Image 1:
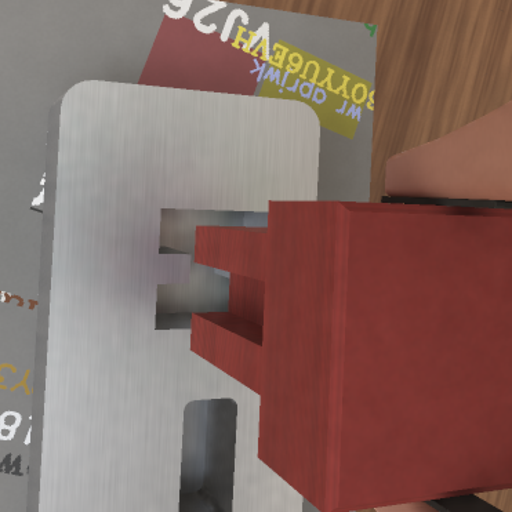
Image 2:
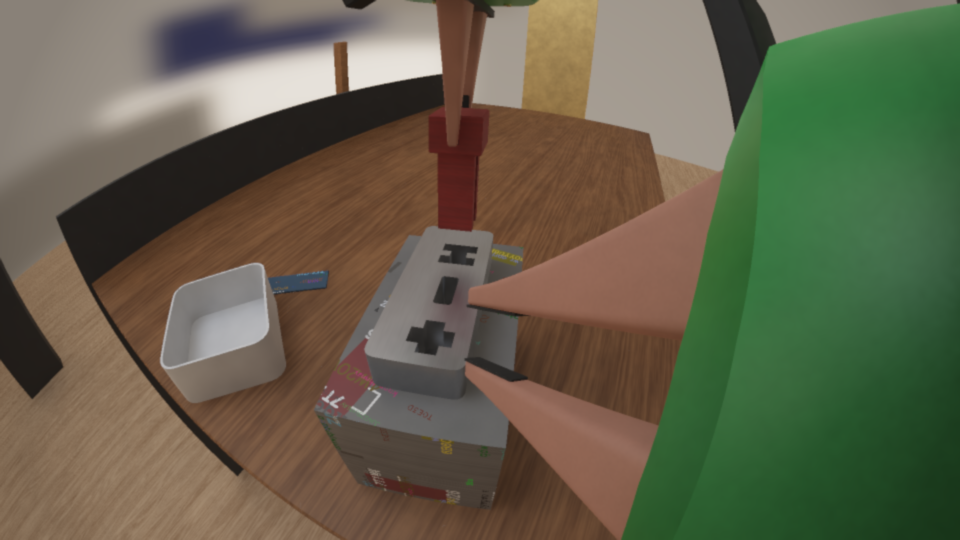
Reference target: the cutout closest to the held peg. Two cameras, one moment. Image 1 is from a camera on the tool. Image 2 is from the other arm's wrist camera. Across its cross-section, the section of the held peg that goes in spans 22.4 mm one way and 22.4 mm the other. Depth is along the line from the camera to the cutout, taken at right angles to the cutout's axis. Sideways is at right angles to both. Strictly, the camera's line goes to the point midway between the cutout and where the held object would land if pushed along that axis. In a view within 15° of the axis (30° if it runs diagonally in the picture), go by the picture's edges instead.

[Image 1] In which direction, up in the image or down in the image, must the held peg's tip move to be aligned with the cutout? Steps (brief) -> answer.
Leading end at [253, 287], cutout at [218, 269]
Gap along the axis ≈ 26.4 mm
Pushed straight in, it lands at [215, 273]
Its miss has a component of 5.1 px down in the image
Scale that way ≈ 4.74 px/mm
Offset = 5.1 / 4.74 = 1.1 mm
=> Up
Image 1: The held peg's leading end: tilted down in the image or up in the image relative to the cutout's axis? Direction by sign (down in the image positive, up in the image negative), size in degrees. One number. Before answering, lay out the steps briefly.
Leading end at [253, 287]
50 mm back along its center line: [367, 321]
If it were straight, that would be at [366, 327]
The difference has a component of 6.0 px up in the image
At about 7.52 px/mm, that's 6.0 / 7.52 = 0.8 mm
Its rear end leans asin(0.8 / 50) = 1° that way, so its leading end points down in the image
=> +1
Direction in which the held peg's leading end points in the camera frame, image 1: [-0.47, 0.02, 0.88]
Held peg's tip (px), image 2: [457, 222]
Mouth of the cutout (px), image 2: [458, 254]
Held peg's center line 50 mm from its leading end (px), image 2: [459, 151]
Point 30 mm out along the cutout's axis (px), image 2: [459, 217]
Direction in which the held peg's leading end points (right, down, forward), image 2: [-0.05, 0.82, 0.57]
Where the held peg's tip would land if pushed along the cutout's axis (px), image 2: [457, 254]
